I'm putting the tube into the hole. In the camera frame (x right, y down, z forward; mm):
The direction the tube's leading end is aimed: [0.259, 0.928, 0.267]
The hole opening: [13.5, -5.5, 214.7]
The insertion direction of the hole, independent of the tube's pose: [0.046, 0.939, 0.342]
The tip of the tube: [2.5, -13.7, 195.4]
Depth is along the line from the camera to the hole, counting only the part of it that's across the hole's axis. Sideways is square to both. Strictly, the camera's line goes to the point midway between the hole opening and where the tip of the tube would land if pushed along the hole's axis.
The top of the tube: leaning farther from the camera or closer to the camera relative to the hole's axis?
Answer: Farther
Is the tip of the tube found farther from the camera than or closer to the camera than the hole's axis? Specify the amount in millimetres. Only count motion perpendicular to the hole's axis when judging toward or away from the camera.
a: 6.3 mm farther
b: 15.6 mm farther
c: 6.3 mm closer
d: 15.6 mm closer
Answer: d
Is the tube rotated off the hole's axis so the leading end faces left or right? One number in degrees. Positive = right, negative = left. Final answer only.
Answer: 12
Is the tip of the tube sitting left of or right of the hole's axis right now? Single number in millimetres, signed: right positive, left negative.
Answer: -10.0
